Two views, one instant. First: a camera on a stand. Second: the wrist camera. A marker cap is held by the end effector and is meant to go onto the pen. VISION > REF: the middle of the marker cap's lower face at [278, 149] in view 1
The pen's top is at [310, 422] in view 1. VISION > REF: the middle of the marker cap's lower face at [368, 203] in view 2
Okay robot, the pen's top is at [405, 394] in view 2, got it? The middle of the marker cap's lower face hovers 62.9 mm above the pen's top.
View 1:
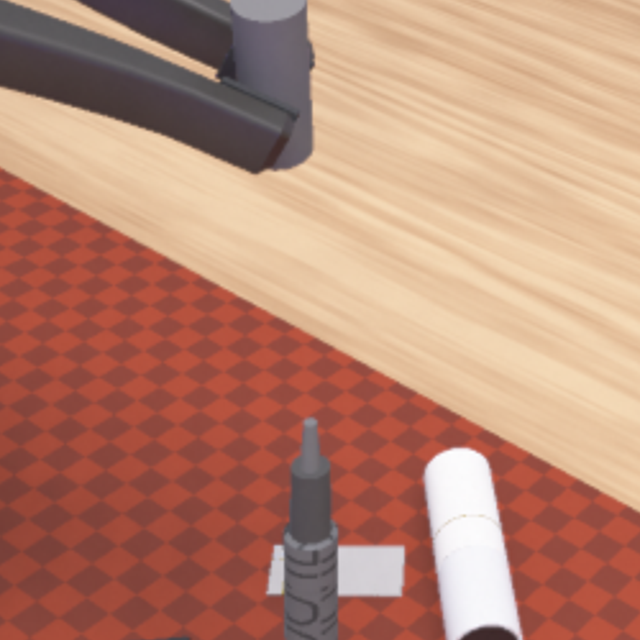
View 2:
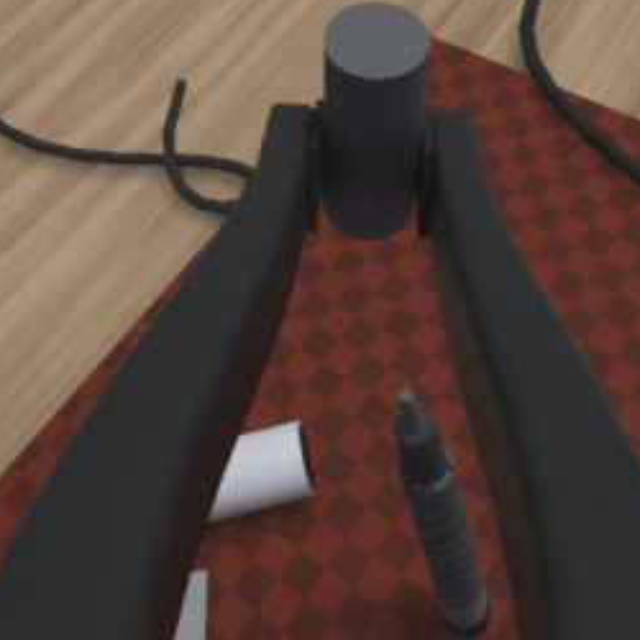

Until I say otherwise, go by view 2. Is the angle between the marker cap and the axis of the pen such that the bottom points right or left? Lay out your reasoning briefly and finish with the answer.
Bottom at [368, 203]
30 mm back along its center line: [376, 51]
If it were straight, that would be at [329, 52]
The difference has a component of 45.3 px right
At about 8.49 px/mm, that's 45.3 / 8.49 = 5.3 mm
Its back end leans asin(5.3 / 30) = 10° that way, so its bottom points left
Answer: left
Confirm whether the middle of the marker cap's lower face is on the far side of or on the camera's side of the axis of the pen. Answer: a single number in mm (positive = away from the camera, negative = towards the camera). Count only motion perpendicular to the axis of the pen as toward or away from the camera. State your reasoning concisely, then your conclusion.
View 2: bottom at [368, 203], pen at [405, 394]
View 1: bottom at [278, 149], pen at [310, 422]
Let g be the gap along the axis, d the offset away from view 2's camera, and s the offset to the right in view 2
s ≈ 2.3 mm
In view 2 it looks 24.8 mm out along the axis: 0.47 g + 0.88 d - 0.01 s = 24.8
In view 1 it looks 47.4 mm out along the axis: 0.78 g + 0.05 d - 0.62 s = 47.4
Solving: g = 62.9 mm, d = -5.4 mm
Answer: -5.4
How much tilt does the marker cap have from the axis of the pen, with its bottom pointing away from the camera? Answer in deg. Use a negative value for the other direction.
+3
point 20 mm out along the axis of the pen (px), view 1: [309, 338]
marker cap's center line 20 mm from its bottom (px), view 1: [272, 58]
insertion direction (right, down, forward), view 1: [-0.08, 0.89, 0.45]
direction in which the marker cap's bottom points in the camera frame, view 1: [-0.07, 0.79, 0.60]
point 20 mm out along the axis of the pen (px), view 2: [389, 336]
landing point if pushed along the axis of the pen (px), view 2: [426, 420]
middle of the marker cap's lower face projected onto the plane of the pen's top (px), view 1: [282, 432]
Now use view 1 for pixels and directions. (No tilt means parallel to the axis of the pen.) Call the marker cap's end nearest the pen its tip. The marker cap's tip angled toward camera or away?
away
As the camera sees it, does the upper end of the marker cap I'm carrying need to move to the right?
Yes
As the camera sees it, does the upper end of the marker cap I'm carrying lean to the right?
No
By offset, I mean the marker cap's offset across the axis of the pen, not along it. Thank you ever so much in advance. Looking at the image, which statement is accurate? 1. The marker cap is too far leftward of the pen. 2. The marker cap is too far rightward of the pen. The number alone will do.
1
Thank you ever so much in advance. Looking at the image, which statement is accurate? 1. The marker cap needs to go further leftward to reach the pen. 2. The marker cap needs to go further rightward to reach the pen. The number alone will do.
2
